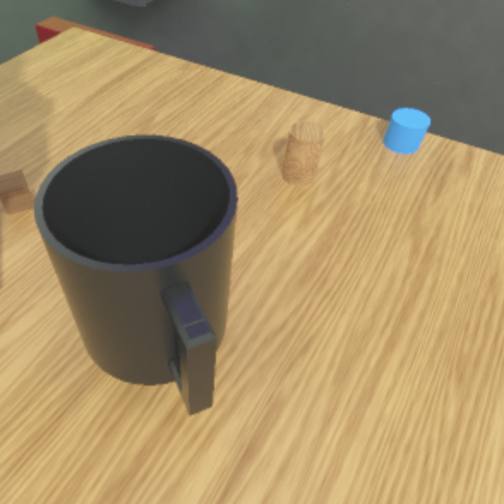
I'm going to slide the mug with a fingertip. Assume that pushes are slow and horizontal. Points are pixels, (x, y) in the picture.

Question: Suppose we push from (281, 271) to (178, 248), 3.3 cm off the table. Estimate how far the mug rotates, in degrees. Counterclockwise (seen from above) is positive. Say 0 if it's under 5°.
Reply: 35
